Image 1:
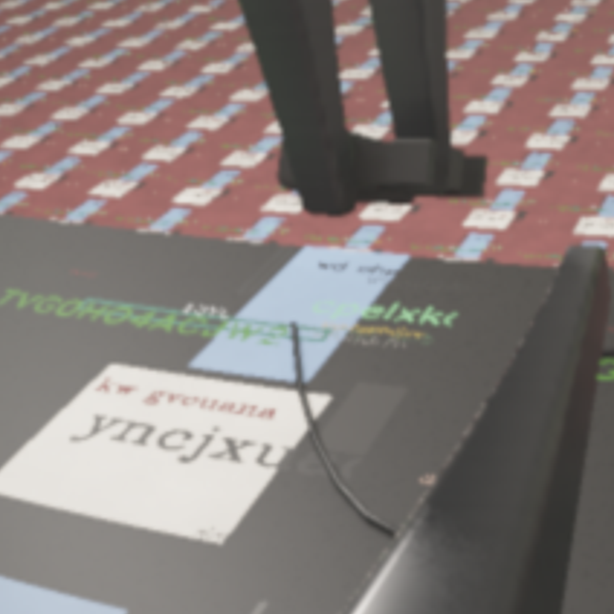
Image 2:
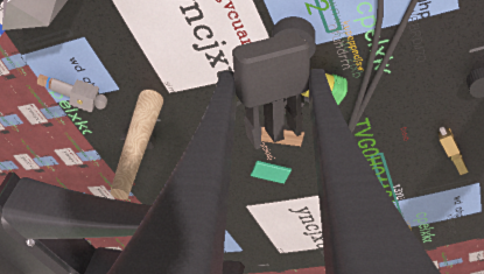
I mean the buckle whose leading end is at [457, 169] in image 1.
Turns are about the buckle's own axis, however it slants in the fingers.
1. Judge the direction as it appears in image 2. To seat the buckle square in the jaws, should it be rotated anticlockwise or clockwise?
Clockwise
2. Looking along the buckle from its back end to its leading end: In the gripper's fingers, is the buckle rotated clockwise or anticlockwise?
Anticlockwise
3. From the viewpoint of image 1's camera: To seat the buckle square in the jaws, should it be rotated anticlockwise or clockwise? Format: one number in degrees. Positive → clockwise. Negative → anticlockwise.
-24
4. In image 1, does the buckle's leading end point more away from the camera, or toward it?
Toward
